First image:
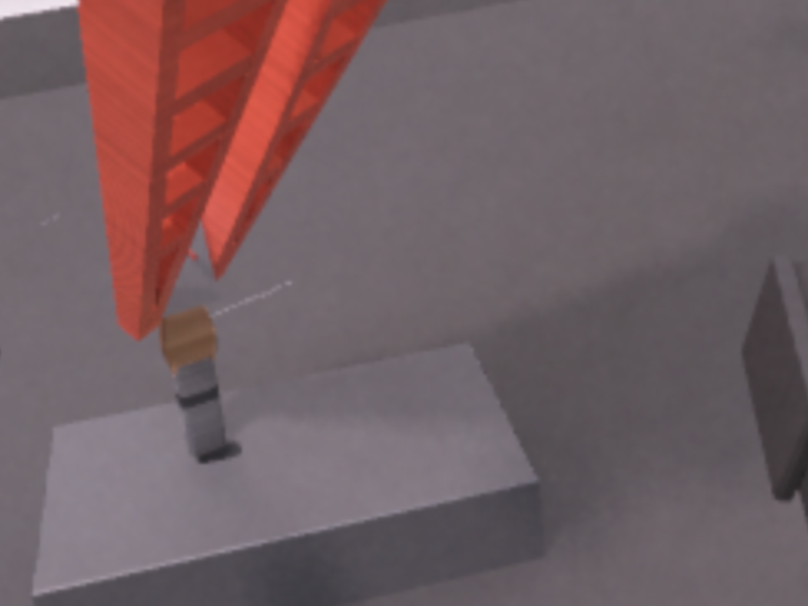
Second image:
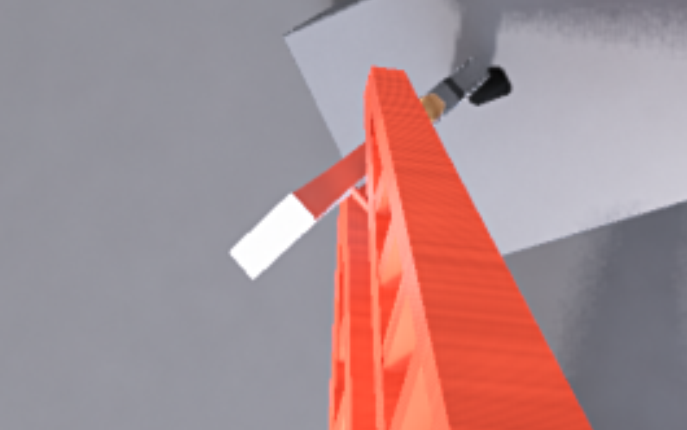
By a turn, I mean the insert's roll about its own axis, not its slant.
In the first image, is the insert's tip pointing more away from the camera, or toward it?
away
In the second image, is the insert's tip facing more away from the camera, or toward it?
away
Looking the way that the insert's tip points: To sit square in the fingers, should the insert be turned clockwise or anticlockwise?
anticlockwise
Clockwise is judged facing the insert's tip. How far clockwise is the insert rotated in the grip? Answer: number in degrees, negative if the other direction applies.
-26
